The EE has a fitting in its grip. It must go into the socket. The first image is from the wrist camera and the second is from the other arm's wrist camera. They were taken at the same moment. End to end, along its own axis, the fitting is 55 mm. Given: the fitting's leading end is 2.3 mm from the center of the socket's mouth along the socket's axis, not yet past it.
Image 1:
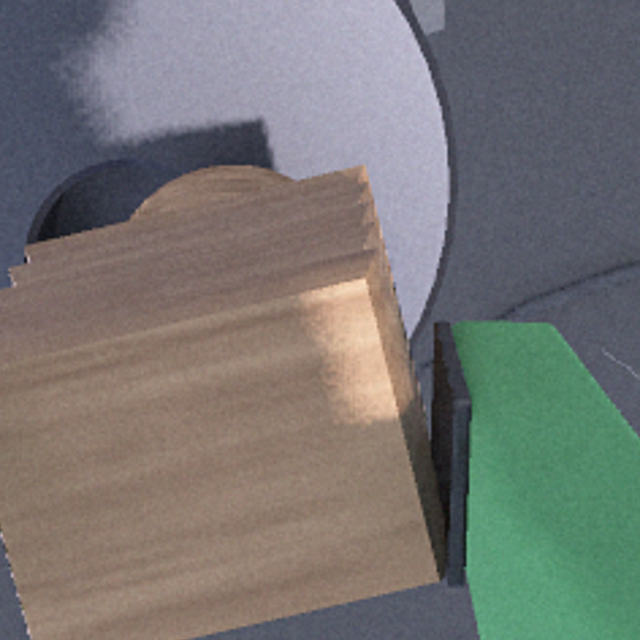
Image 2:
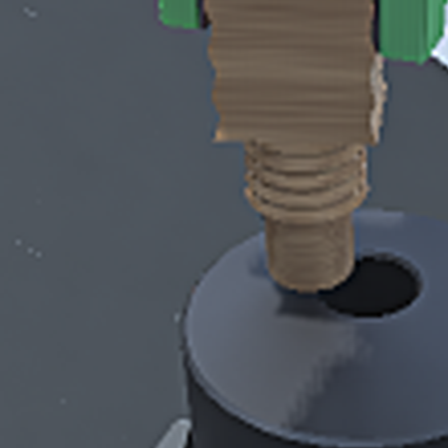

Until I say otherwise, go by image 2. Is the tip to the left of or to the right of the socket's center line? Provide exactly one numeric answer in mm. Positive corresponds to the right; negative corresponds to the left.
-8.5
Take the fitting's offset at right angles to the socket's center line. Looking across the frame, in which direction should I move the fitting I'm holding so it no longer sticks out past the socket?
To the right.
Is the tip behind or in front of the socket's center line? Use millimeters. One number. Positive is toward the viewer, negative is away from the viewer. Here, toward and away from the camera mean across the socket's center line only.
-1.8
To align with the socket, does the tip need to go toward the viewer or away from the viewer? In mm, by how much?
toward, 1.8 mm
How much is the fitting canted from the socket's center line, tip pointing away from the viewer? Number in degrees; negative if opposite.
0
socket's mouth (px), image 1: (130, 263)
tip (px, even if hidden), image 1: (242, 252)
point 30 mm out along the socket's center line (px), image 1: (86, 363)
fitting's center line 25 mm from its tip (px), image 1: (227, 331)
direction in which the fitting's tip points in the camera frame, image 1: [0.01, -0.17, 0.98]
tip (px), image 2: (310, 265)
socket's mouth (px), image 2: (368, 283)
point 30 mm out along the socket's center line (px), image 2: (365, 105)
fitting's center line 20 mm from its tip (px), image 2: (305, 149)
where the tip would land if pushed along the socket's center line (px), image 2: (311, 277)
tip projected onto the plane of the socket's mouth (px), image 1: (243, 246)
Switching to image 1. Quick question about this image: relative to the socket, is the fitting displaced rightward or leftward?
It's displaced rightward.
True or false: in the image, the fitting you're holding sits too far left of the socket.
False
